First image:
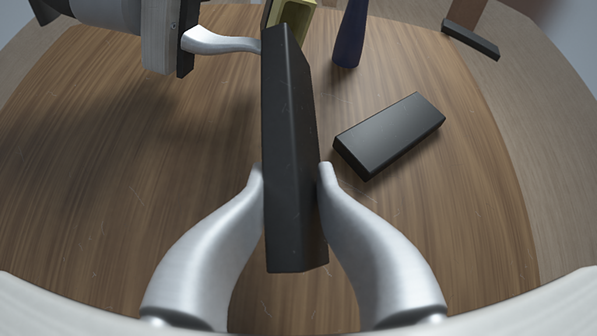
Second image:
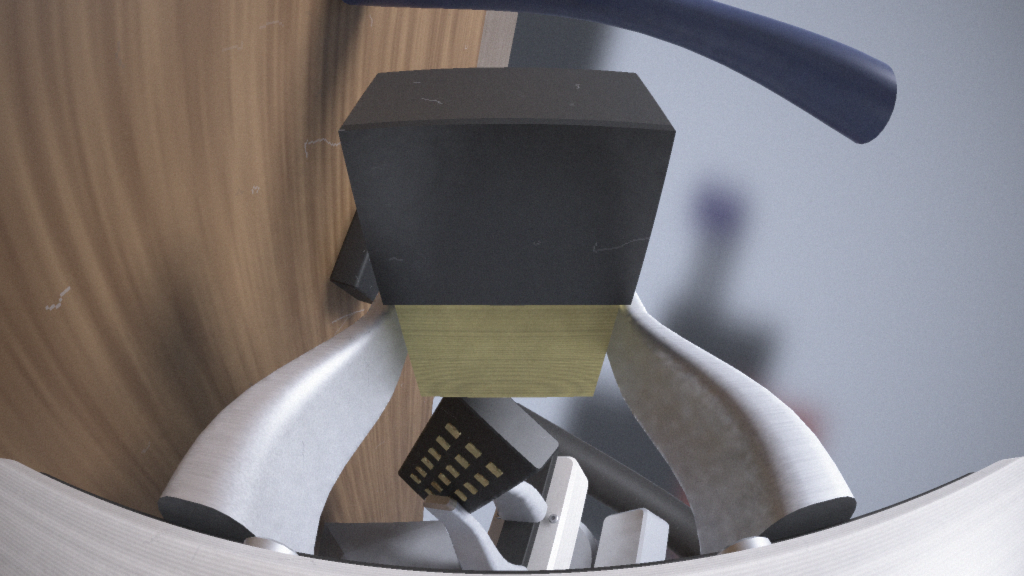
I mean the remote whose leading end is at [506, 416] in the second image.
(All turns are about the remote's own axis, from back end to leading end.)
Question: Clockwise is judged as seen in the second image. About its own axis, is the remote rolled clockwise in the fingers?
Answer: Yes

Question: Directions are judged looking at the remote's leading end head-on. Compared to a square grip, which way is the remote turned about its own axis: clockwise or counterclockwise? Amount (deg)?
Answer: 20° clockwise

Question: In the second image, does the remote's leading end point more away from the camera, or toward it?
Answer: Toward

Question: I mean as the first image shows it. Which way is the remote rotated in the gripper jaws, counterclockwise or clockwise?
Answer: Counterclockwise
